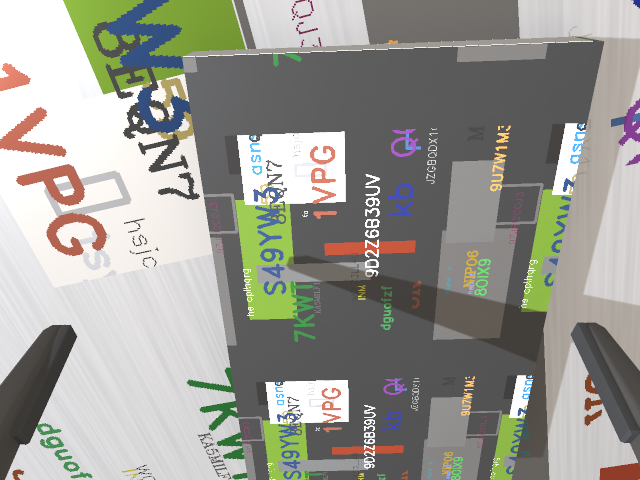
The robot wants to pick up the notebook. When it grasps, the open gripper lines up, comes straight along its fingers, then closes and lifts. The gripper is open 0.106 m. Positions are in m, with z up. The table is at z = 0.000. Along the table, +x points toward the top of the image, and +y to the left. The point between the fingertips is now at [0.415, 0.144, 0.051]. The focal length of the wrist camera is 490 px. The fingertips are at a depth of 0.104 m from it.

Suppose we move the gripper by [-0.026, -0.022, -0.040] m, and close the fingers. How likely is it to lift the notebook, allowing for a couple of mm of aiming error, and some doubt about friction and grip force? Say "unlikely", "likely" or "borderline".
borderline

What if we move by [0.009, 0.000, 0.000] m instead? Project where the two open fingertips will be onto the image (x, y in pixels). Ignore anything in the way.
[65, 294] and [582, 292]

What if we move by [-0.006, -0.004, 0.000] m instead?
[99, 352] and [583, 350]

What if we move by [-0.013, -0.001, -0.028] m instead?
[134, 305] and [517, 303]

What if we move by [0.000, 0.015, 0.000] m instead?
[4, 329] and [501, 327]

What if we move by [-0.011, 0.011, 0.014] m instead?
[0, 418] and [533, 416]

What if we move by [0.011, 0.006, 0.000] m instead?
[35, 284] and [558, 282]
